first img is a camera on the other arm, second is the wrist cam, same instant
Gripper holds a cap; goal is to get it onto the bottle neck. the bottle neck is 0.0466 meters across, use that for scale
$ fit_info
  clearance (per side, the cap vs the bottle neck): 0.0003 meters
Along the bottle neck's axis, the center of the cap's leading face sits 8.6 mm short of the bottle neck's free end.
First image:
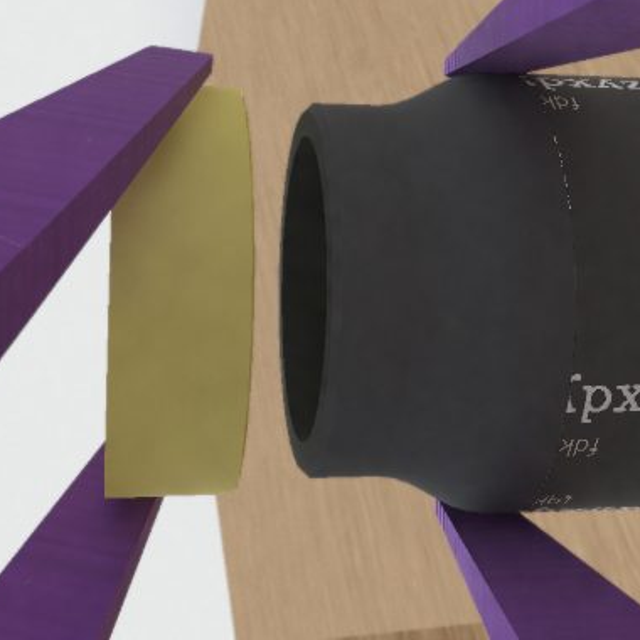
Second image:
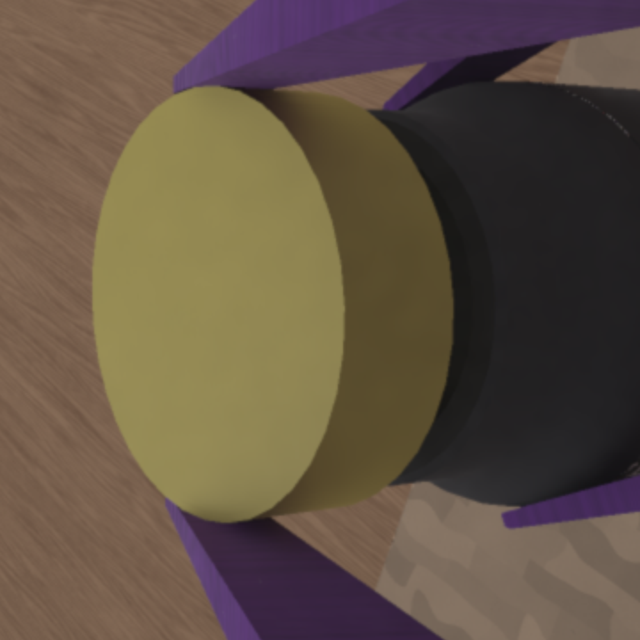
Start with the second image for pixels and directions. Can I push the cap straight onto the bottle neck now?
Yes. It's lined up and straight, so slide it straight on.
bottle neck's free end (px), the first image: (301, 287)
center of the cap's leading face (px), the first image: (232, 287)
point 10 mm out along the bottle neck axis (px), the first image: (221, 287)
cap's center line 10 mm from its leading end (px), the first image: (151, 286)
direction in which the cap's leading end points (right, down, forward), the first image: [0.98, 0.03, 0.19]
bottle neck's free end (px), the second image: (356, 295)
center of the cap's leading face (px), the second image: (301, 297)
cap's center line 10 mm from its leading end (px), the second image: (234, 299)
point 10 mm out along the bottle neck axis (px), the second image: (292, 297)
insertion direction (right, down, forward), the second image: [0.88, 0.02, 0.48]
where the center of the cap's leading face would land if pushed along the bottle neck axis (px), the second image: (356, 295)
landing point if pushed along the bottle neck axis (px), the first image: (301, 287)
